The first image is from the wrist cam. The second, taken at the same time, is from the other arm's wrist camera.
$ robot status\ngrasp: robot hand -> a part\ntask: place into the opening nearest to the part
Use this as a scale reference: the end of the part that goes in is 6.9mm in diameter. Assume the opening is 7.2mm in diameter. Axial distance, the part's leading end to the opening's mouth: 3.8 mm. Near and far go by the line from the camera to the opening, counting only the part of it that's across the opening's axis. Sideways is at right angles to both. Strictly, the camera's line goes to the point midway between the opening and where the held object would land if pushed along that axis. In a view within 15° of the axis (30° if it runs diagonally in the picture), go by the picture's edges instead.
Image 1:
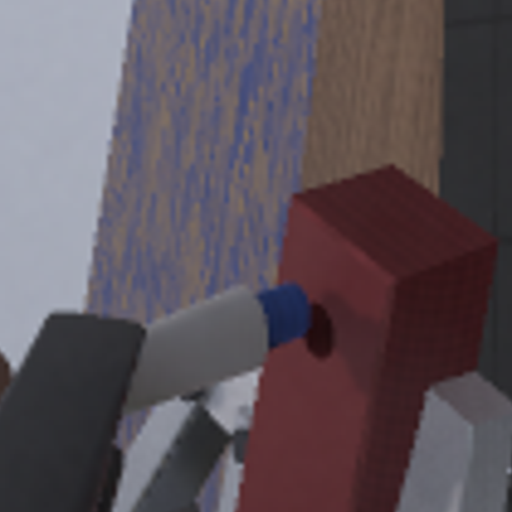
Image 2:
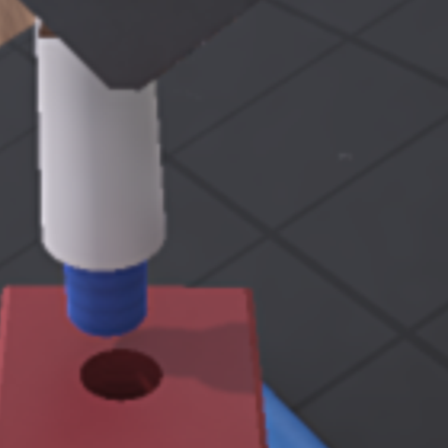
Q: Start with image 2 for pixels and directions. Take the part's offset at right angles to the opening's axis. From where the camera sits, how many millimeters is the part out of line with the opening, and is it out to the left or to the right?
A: 1.1 mm, to the left
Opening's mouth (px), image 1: [317, 330]
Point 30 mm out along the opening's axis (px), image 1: [128, 406]

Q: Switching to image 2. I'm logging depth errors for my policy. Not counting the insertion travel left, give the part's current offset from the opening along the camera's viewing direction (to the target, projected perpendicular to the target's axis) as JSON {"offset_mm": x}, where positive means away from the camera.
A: {"offset_mm": 3.7}

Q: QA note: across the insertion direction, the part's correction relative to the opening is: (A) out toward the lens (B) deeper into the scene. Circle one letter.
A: A

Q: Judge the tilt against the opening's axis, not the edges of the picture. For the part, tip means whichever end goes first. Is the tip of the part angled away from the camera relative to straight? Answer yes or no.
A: yes

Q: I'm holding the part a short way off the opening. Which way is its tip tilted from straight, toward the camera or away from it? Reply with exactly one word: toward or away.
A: away
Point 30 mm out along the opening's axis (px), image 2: [120, 48]
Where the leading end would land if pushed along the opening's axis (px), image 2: [108, 348]
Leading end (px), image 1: [296, 308]
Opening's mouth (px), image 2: [121, 374]
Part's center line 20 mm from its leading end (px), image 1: [169, 357]
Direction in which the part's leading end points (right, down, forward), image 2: [0.00, 0.70, 0.72]
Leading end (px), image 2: [107, 312]
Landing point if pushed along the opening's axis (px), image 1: [317, 300]

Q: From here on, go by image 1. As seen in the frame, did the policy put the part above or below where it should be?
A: Above

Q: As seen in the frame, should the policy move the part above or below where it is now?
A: Below
